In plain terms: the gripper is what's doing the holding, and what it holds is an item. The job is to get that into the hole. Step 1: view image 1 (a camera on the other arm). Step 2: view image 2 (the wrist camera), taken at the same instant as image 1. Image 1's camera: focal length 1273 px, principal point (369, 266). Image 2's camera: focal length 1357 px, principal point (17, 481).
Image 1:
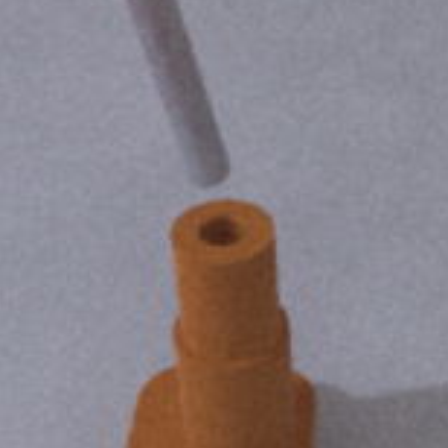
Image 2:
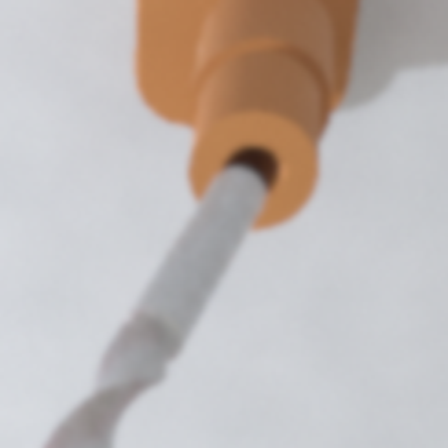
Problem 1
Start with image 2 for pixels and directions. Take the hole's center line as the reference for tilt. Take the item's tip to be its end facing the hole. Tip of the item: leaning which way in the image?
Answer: Right

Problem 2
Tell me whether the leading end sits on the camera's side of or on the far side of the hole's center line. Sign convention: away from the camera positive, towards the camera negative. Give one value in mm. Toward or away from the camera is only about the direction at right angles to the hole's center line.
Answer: -2.1

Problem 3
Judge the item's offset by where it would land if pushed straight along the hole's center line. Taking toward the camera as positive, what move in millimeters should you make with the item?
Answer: -2.1 mm

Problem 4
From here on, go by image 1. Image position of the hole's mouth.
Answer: (222, 230)

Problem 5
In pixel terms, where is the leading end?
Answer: (211, 177)

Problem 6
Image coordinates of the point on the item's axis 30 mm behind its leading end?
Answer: (164, 39)

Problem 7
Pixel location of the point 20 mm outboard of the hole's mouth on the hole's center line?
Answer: (215, 144)

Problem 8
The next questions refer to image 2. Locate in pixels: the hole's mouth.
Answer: (252, 173)

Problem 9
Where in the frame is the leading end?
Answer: (239, 191)

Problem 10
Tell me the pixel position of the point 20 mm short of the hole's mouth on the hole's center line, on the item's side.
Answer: (246, 233)

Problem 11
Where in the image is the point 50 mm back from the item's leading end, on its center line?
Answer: (135, 364)

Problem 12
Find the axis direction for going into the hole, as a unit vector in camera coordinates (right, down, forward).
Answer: [0.18, -0.62, 0.77]

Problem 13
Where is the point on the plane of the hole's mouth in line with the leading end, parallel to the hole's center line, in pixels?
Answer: (243, 159)

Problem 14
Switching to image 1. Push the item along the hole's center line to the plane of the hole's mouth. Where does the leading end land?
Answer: (215, 223)

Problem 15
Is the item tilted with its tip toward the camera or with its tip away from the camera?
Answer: It's tilted 2° with its tip toward the camera.

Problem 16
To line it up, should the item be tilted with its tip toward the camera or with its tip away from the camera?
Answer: Tilt it 2° with its tip away from the camera.

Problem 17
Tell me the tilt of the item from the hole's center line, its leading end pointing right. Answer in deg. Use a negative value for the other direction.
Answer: +11

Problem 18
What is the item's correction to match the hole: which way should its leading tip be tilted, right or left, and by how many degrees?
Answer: Left, 11 degrees
